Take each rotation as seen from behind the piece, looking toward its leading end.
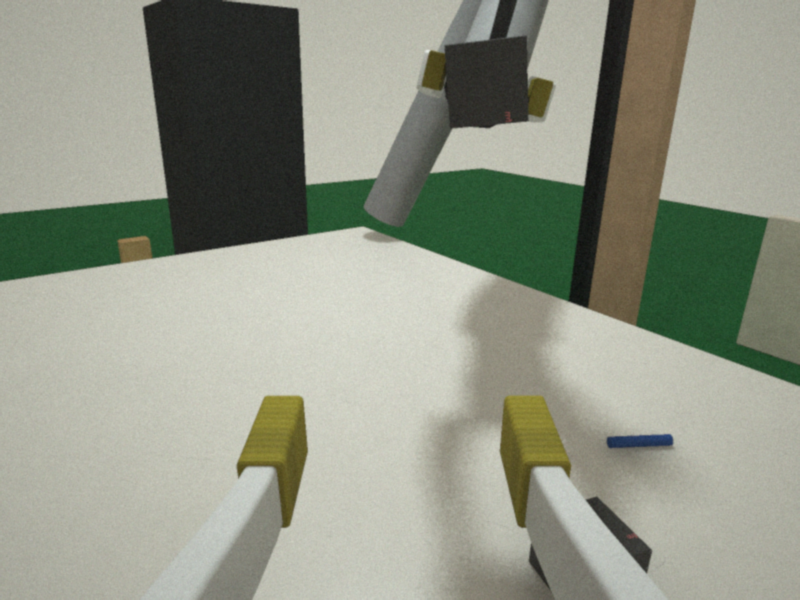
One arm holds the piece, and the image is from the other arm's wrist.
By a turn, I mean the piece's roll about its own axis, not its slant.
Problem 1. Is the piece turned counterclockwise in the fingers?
no
